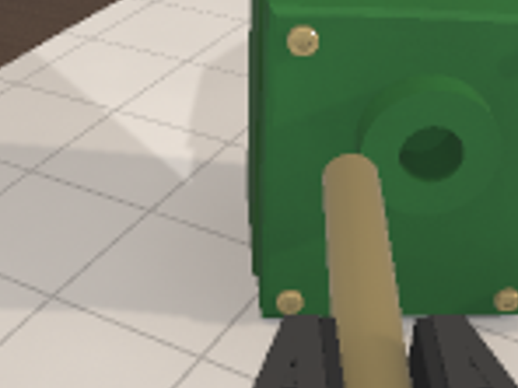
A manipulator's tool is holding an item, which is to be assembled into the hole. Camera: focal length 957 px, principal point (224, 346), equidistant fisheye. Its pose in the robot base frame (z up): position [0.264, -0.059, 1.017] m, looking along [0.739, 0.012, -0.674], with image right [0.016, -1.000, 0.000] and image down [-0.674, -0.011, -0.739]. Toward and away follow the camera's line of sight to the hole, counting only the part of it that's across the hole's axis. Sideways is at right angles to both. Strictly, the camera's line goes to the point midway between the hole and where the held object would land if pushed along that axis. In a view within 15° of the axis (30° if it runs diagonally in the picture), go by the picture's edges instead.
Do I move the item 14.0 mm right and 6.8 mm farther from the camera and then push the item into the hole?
No. Tilt the item's rear end 3° right and 4° farther from the camera, pivoting on its tip. Then make that move, and push it straight in.
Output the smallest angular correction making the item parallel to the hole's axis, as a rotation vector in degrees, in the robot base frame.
[0, -3, 4]
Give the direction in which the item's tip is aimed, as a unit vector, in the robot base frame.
[1.00, -0.04, -0.05]
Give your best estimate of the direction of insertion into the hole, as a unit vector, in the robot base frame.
[1.00, 0.04, 0.00]
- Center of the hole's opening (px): (431, 155)
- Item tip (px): (350, 178)
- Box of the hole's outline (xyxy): [399, 126, 464, 183]
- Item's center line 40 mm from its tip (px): (368, 336)
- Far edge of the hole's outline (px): (439, 181)
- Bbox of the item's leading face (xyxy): [322, 154, 378, 202]
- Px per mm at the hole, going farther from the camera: 4.9
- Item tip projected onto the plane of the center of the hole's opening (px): (342, 146)
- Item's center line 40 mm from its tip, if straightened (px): (389, 349)
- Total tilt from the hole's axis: 5°
